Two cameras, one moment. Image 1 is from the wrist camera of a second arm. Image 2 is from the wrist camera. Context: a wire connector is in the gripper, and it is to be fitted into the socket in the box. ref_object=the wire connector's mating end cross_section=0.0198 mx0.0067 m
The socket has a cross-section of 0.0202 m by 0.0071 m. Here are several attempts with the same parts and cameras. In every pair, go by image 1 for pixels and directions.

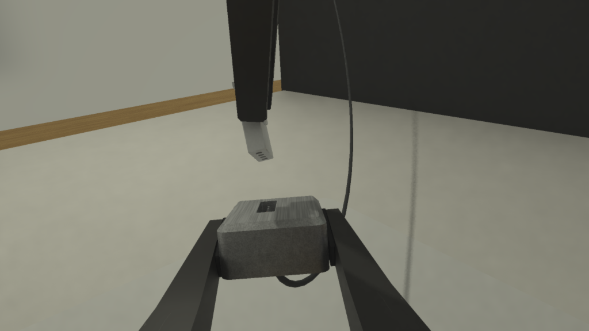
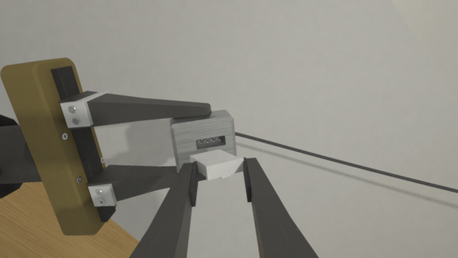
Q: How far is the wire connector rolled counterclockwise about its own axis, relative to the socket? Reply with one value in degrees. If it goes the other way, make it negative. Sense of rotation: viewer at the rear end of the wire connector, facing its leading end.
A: -3
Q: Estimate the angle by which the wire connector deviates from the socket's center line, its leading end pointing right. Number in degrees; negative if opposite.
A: +7
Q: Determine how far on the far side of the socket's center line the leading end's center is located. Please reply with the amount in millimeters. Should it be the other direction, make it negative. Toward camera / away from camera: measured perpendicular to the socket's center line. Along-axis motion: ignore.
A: -6.6
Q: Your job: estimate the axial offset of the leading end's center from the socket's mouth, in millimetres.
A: 21.3 mm

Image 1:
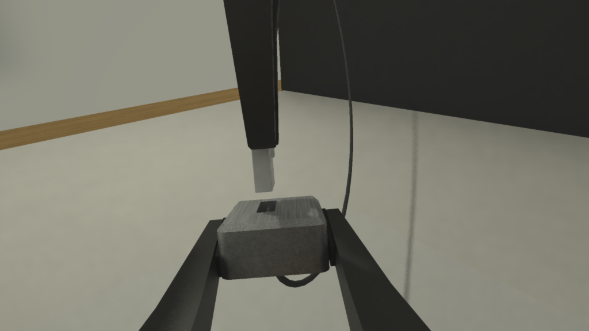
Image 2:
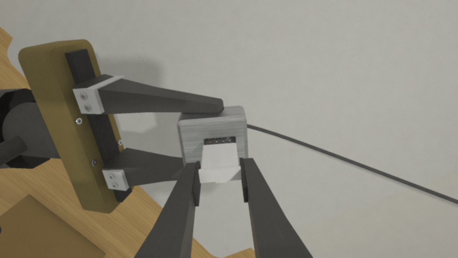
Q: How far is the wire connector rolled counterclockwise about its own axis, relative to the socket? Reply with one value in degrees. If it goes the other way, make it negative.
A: 0
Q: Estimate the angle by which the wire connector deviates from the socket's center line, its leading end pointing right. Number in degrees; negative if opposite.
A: 0
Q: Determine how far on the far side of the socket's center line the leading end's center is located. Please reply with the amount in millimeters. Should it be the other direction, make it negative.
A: 0.0
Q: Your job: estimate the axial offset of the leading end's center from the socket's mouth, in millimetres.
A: 7.6 mm

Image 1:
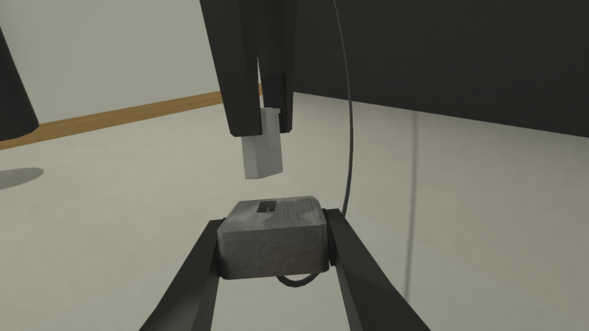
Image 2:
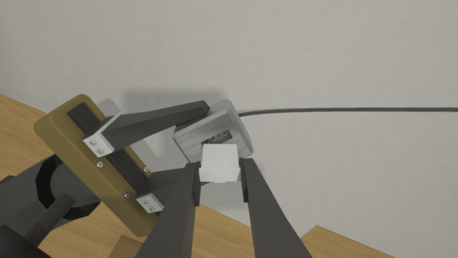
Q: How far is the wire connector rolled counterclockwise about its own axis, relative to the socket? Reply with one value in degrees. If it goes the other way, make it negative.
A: -28
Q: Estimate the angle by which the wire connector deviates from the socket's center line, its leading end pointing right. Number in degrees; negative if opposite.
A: 0
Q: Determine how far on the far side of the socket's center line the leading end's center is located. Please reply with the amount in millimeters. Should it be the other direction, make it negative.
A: +2.4
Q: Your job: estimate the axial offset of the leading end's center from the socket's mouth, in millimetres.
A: 12.5 mm
